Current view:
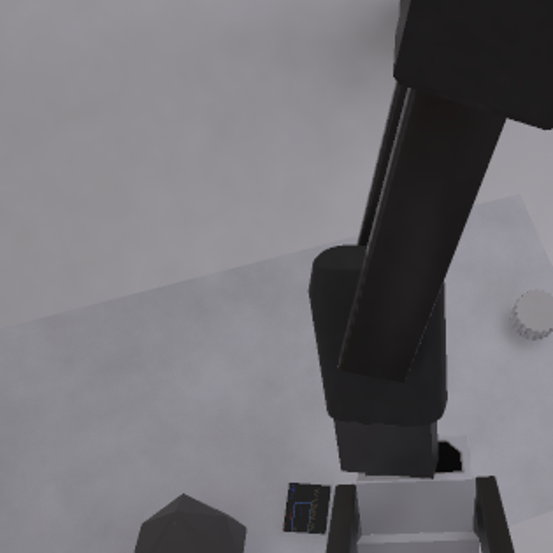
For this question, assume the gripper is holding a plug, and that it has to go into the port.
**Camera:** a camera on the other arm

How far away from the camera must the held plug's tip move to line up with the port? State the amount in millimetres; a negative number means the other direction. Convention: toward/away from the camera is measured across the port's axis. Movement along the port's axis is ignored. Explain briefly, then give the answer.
Leading end at (392,459), port at (414,457)
Gap along the axis ≈ 0.3 mm
Pushed straight in, it lands at (392,460)
Its miss has a component of 1.6 px closer to the camera
Scale that way ≈ 2.37 px/mm
Offset = 1.6 / 2.37 = 0.7 mm
Answer: 0.7

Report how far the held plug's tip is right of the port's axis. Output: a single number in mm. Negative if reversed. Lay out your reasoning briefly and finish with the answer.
Leading end at (392,459), port at (414,457)
Gap along the axis ≈ 0.3 mm
Pushed straight in, it lands at (392,460)
Its miss has a component of 22.3 px left
Scale that way ≈ 3.95 px/mm
Offset = 22.3 / 3.95 = 5.6 mm
Answer: -5.6

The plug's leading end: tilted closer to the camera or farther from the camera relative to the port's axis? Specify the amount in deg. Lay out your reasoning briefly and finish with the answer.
If it were straight, the plug would be seen about 53° from end-on
It's seen about 52° from end-on
Its rear end leans 53 - 52 = 1° closer to the camera, so its leading end points farther from the camera
Answer: 1 degree farther

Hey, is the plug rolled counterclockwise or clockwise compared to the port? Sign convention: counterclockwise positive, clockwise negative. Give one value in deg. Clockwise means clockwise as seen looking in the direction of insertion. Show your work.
Across its leading end, its midline runs from (348,455) to (437,462)
Matched to the port, that would run from (347,461) to (438,457)
So it's rolled about 11° clockwise
Answer: -11
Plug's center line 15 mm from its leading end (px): (388,409)
